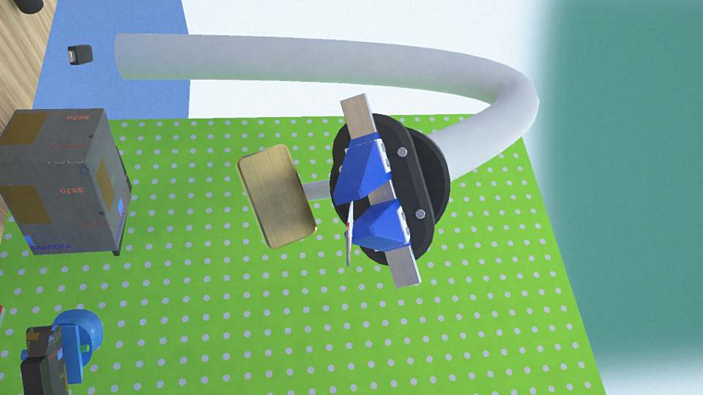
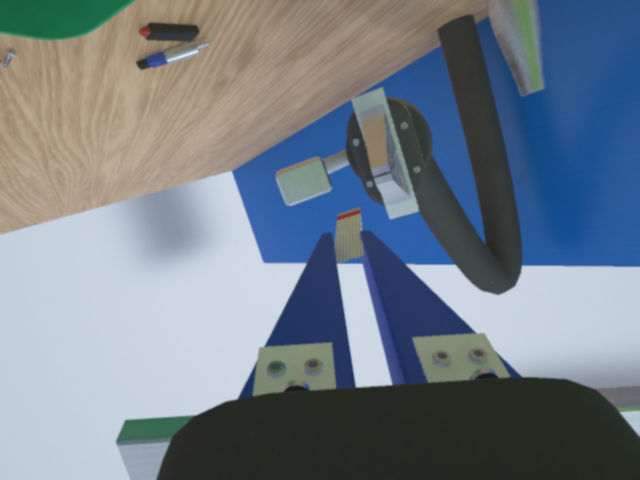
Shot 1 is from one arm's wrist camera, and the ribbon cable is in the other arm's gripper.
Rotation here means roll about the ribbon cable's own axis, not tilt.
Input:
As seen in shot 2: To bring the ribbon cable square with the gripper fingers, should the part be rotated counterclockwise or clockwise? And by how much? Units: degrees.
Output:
clockwise, 16°
